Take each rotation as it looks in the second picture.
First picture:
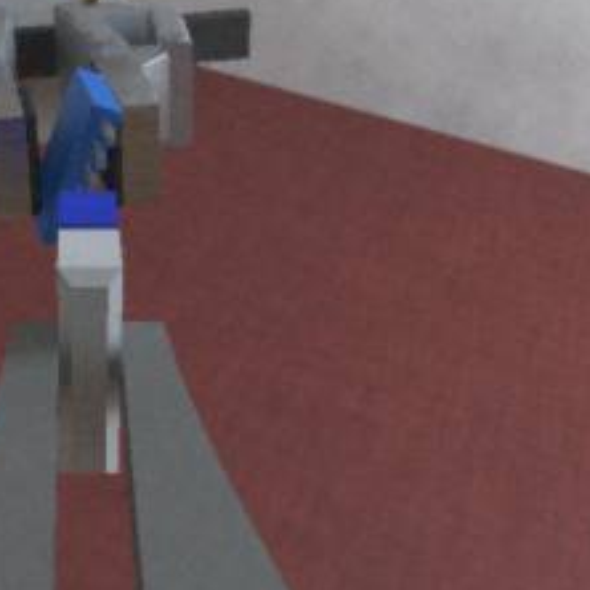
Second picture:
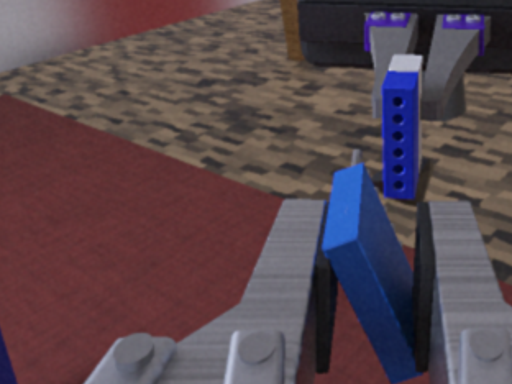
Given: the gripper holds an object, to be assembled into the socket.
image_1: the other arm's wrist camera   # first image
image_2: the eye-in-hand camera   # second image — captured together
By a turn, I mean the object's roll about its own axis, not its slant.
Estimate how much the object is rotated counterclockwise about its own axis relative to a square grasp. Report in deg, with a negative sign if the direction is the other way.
+23
